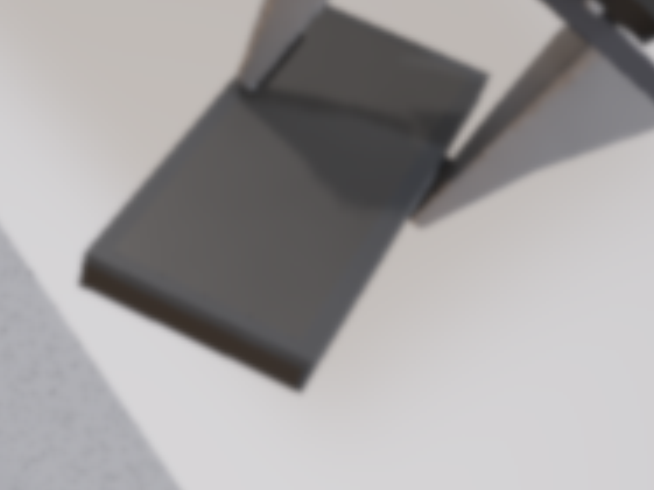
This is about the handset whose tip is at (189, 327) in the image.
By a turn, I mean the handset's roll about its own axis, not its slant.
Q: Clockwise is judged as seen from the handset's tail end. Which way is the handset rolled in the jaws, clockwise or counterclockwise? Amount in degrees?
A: 25 degrees clockwise
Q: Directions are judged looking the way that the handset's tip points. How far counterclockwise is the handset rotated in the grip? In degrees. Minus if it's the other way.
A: -25
